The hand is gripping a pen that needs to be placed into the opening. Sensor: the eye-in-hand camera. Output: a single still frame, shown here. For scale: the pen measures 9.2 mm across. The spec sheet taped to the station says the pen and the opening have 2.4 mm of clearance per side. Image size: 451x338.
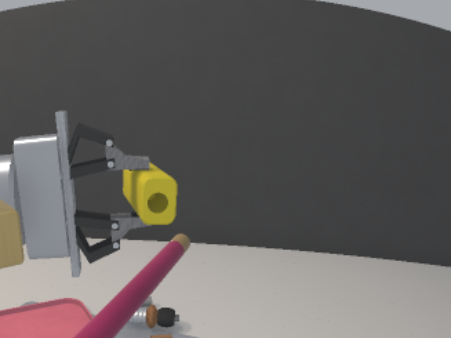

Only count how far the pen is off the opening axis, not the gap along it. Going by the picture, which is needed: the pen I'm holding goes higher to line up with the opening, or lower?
higher
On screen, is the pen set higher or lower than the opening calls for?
lower
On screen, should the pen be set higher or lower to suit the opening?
higher
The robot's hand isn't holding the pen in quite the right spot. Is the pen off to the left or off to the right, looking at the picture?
It's off to the left.
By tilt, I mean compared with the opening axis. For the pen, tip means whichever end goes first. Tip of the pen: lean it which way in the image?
Left
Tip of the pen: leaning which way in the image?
Right
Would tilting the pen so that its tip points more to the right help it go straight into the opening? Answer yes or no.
no
